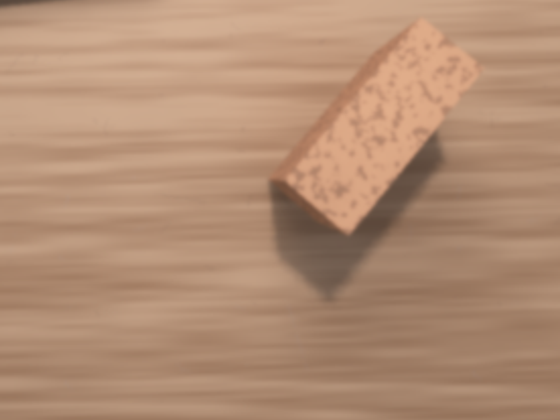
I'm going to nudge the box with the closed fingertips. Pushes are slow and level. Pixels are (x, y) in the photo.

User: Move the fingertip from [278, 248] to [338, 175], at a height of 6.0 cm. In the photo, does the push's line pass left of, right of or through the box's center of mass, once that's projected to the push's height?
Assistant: Through it

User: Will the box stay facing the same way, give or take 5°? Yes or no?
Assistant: Yes
